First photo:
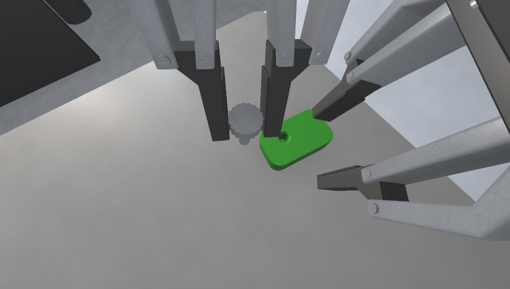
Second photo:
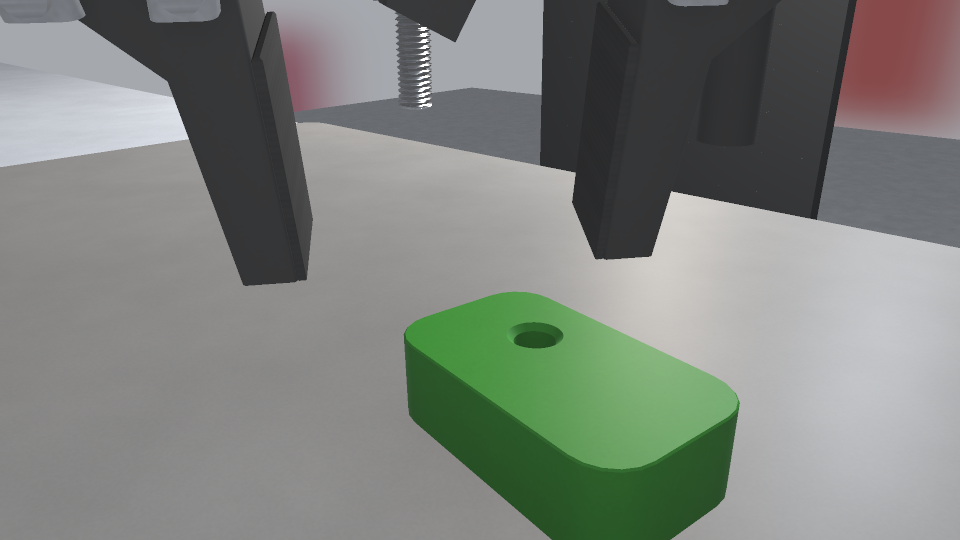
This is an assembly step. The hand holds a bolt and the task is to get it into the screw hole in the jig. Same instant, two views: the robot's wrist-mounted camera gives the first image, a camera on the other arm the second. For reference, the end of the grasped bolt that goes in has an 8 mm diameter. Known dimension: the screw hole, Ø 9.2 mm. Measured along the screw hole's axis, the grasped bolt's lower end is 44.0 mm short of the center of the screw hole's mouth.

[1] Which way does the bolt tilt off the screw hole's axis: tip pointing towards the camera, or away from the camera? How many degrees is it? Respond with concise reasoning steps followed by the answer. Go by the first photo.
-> Tip at x=244, y=140
30 mm back along its center line: x=245, y=118
If it were straight, that would be at x=240, y=119
The difference has a component of 1.1 px away from the camera
At about 1.67 px/mm, that's 1.1 / 1.67 = 0.7 mm
Its upper end leans asin(0.7 / 30) = 1° that way, so its tip points towards the camera
=> Towards, 1 degree
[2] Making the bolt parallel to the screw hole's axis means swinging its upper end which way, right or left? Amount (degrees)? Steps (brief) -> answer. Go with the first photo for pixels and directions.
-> Tip at x=244, y=140
30 mm back along its center line: x=245, y=118
If it were straight, that would be at x=240, y=119
The difference has a component of 4.8 px right
At about 1.85 px/mm, that's 4.8 / 1.85 = 2.6 mm
Its upper end leans asin(2.6 / 30) = 5° that way, so its tip points left
=> Left, 5 degrees
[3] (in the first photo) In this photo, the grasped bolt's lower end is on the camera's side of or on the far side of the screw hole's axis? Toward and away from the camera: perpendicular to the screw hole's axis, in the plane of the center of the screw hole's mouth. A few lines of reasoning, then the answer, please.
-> The first photo: tip at x=244, y=140, screw hole at x=284, y=137
The second photo: tip at x=415, y=106, screw hole at x=534, y=334
Let g be the gap along the axis, d the offset away from the first photo's camera, and s the offset to the right in the first photo
s ≈ -31.1 mm
In the first photo it looks -10.8 mm out along the axis: 0.41 g + 0.89 d + 0.2 s = -10.8
In the second photo it looks 51.9 mm out along the axis: 0.89 g + 0.05 d - 0.46 s = 51.9
Solving: g = 43.7 mm, d = -25.3 mm
=> Camera's side
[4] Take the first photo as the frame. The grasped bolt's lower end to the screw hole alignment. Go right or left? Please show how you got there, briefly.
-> Tip at x=244, y=140, screw hole at x=284, y=137
Gap along the axis ≈ 44.0 mm
Pushed straight in, it lands at x=247, y=158
Its miss has a component of 33.8 px left
Scale that way ≈ 1.09 px/mm
Offset = 33.8 / 1.09 = 31.0 mm
=> Right
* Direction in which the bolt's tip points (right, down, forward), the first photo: [-0.07, 0.38, 0.92]
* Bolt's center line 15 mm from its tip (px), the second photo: x=413, y=38
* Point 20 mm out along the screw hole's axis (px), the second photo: x=536, y=247
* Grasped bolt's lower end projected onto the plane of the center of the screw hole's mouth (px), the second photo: x=423, y=281
